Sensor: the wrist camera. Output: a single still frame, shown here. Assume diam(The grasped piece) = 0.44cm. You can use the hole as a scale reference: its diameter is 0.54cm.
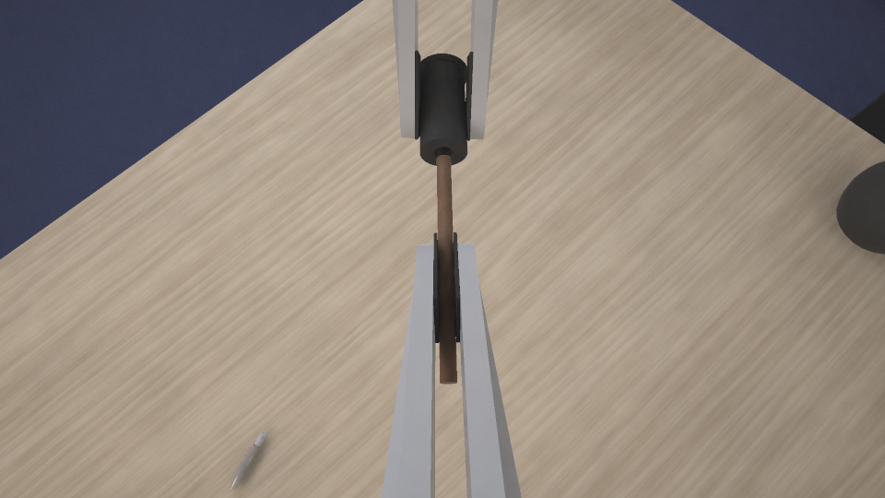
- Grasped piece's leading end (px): (443, 158)
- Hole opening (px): (443, 152)
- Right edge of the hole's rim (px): (452, 152)
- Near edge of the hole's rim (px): (443, 147)
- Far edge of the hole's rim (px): (443, 158)
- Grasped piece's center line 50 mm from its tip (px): (447, 317)
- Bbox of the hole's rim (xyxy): [434, 147, 452, 158]
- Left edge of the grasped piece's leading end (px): (436, 159)
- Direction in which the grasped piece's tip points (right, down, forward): [-0.02, -0.92, 0.40]
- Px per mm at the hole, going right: 3.2
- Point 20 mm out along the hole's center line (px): (444, 210)
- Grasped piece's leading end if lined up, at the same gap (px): (443, 158)
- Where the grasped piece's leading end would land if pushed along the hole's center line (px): (443, 152)
